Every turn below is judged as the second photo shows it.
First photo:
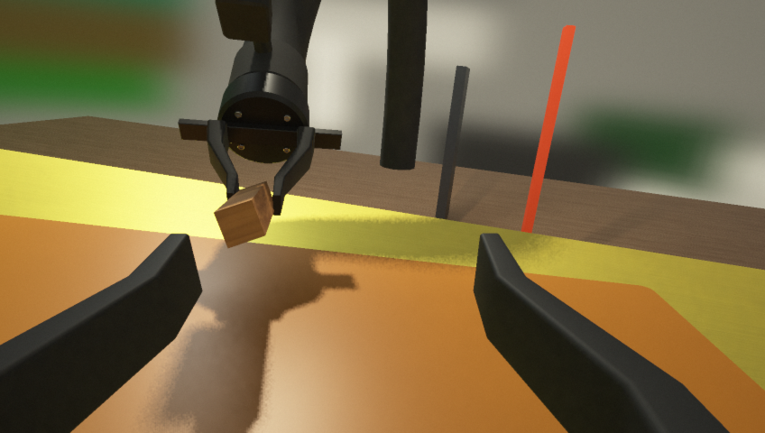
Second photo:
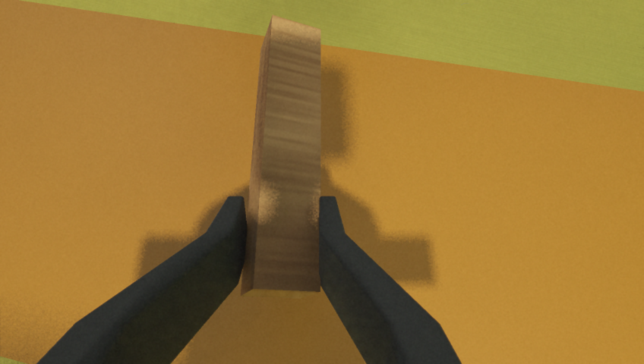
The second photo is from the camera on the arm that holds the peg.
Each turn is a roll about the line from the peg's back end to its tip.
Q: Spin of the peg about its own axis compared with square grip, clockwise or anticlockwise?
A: clockwise
